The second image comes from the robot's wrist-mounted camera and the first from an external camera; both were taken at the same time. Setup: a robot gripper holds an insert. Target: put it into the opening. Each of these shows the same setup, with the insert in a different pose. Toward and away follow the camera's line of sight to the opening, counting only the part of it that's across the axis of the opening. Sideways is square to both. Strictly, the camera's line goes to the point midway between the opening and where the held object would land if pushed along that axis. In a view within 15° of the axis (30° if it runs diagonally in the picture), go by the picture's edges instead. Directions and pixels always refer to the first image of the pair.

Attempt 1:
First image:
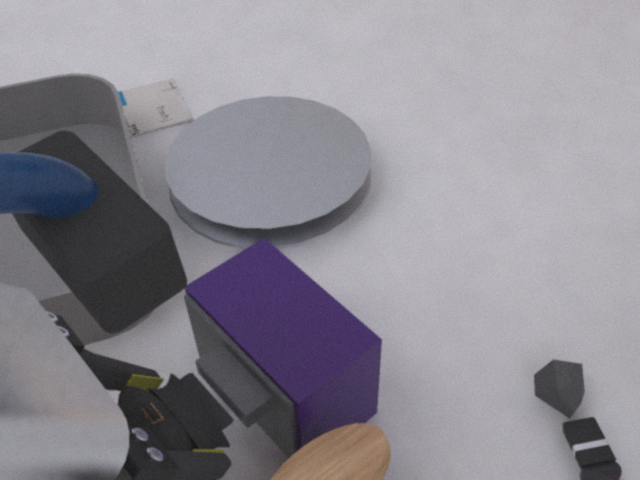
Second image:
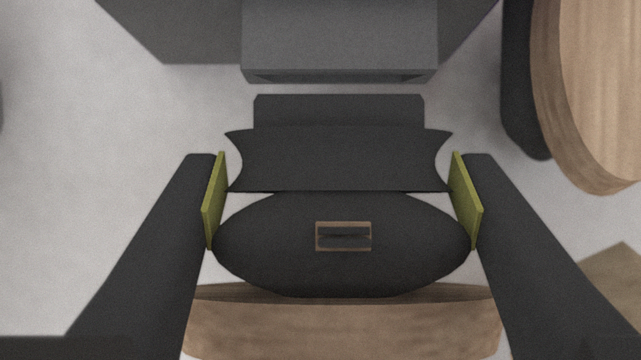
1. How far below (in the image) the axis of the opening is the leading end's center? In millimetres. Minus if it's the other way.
0.0
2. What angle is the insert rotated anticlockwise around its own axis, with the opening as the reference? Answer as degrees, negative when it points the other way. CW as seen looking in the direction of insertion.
0
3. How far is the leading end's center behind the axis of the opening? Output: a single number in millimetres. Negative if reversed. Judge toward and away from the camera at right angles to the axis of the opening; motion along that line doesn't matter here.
0.0
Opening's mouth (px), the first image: (220,394)
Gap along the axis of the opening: 3.2 mm

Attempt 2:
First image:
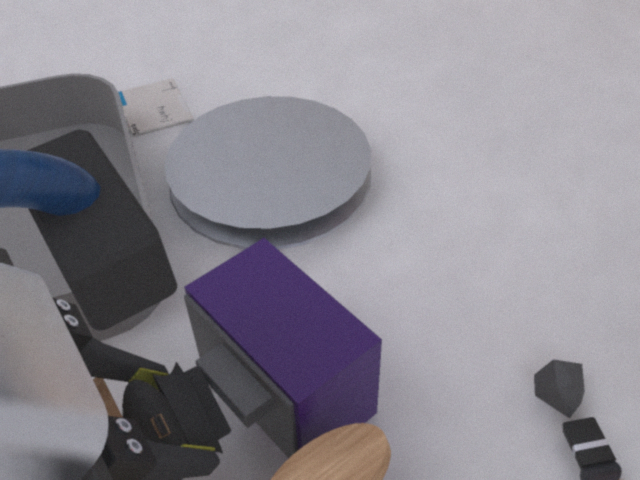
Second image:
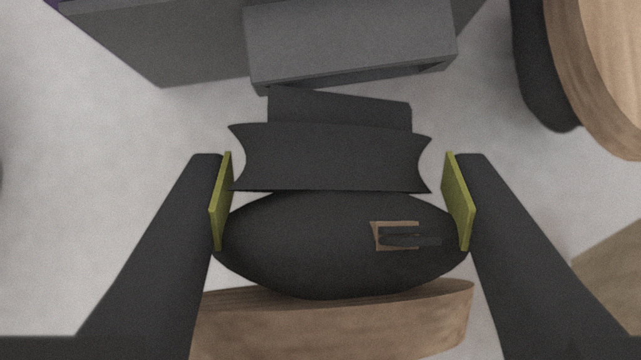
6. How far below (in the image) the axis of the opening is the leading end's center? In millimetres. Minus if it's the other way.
0.1
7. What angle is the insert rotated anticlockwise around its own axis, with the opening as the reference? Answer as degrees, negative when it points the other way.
-30
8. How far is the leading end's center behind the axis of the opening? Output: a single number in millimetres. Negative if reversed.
5.4
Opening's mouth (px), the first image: (220,394)
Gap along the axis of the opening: 1.6 mm

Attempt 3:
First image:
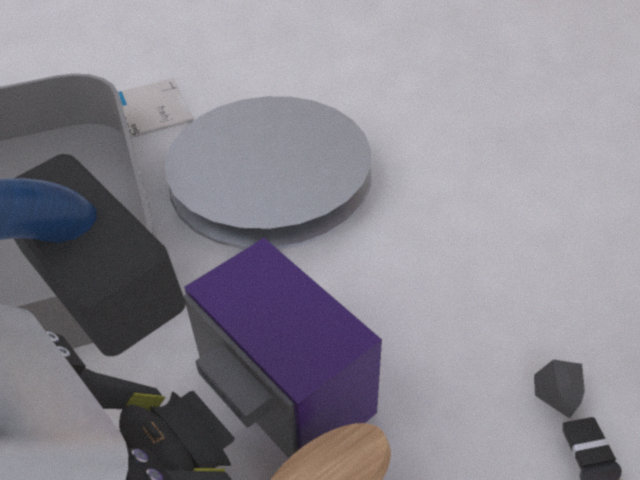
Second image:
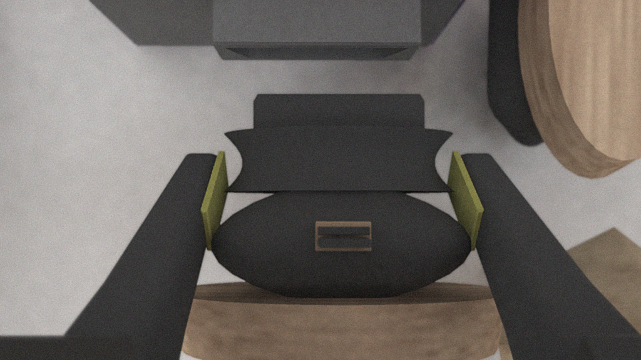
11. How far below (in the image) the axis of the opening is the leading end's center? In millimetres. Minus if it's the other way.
5.7
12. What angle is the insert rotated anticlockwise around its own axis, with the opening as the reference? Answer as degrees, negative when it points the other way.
1
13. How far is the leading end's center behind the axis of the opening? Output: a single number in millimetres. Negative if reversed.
2.4
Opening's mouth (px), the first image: (220,394)
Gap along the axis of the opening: 6.0 mm

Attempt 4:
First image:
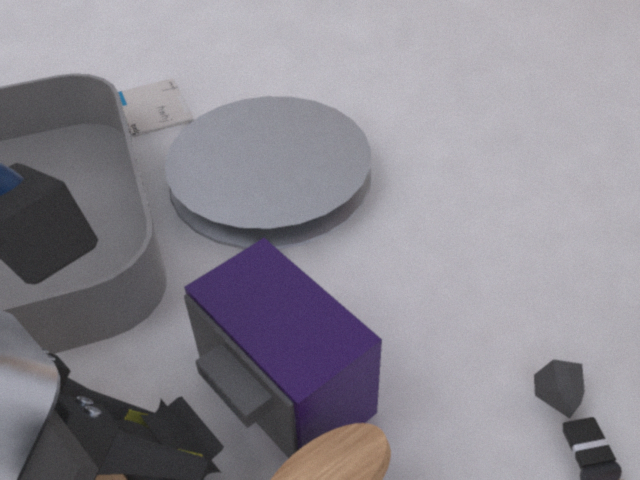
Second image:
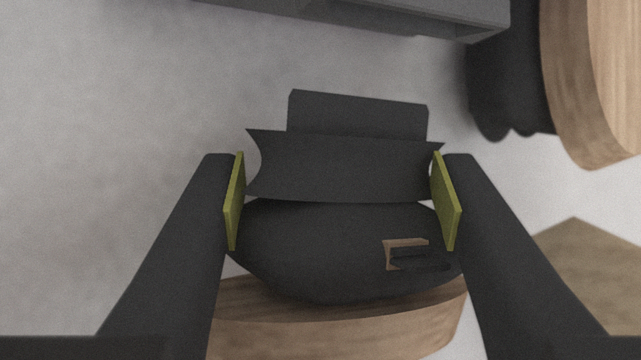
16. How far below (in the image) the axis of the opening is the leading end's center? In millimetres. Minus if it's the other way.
5.1
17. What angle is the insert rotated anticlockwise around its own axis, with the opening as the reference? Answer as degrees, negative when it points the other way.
-7
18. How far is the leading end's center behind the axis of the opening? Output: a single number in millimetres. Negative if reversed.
11.7
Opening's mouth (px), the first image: (220,394)
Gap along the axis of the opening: 8.8 mm

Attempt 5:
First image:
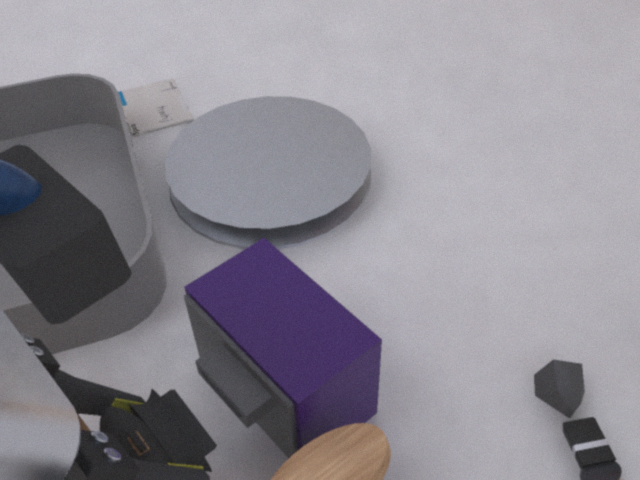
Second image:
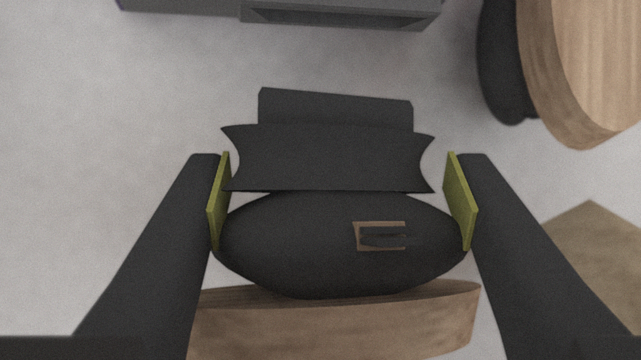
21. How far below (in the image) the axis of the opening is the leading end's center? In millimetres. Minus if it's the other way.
2.1
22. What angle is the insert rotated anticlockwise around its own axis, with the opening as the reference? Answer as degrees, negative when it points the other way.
-14
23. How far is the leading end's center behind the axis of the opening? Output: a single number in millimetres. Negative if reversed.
3.4
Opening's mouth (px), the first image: (220,394)
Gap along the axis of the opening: 12.0 mm

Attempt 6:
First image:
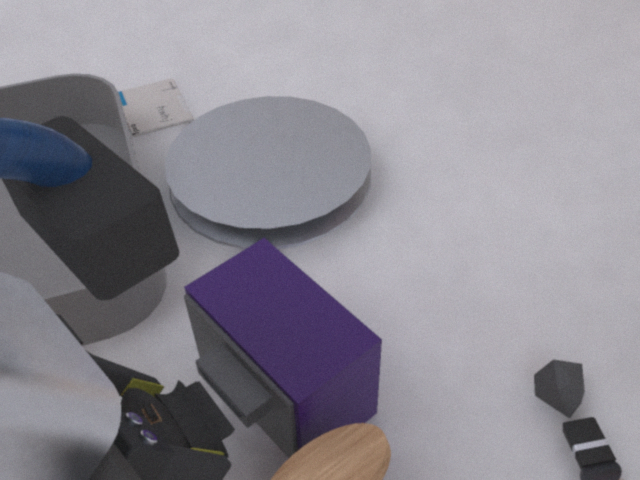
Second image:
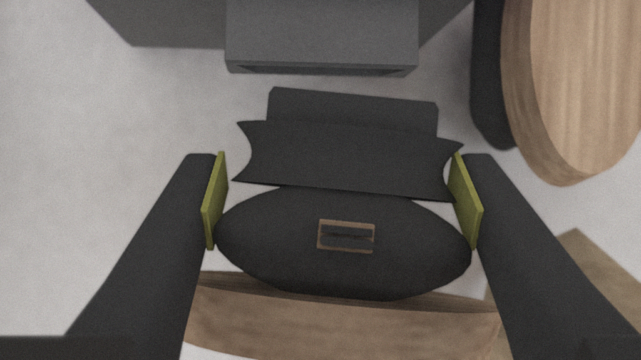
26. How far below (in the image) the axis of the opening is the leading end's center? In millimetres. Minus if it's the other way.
3.7
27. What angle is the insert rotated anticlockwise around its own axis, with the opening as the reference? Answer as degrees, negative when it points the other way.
6
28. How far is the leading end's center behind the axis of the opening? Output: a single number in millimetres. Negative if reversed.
-4.3
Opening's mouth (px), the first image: (220,394)
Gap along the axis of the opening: 4.7 mm
